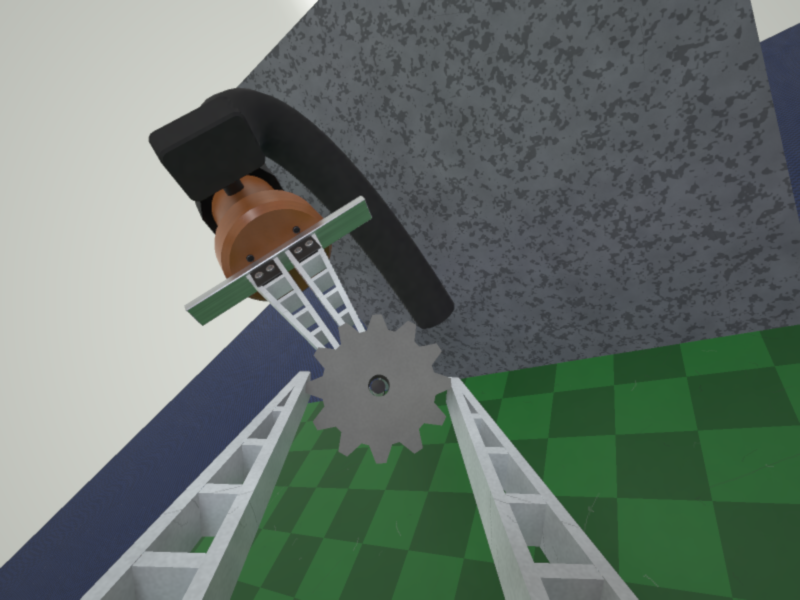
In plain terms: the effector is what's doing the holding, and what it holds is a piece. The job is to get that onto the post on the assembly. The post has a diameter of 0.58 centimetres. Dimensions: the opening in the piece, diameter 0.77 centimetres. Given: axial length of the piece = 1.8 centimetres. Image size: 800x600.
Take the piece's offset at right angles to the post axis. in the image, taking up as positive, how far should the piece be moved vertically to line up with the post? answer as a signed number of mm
+0.8 mm
